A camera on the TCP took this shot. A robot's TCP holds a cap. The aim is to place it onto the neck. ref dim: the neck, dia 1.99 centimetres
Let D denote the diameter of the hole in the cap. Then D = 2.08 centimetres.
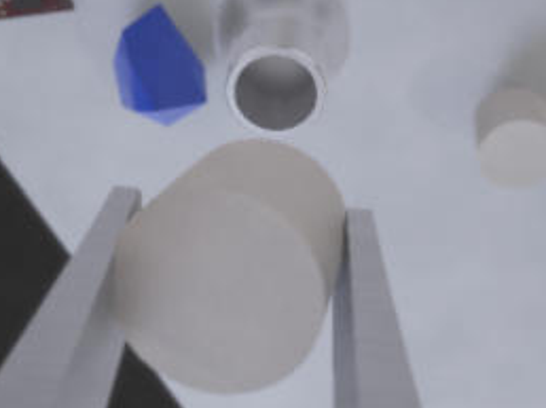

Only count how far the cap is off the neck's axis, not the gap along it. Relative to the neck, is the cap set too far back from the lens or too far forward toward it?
Too far forward toward the lens, 0.9 mm.
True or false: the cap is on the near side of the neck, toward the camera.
True
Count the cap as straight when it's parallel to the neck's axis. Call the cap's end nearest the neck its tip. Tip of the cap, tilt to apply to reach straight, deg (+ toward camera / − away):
16°
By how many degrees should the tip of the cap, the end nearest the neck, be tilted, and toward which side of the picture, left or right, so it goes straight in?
10° to the left
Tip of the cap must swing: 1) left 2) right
1
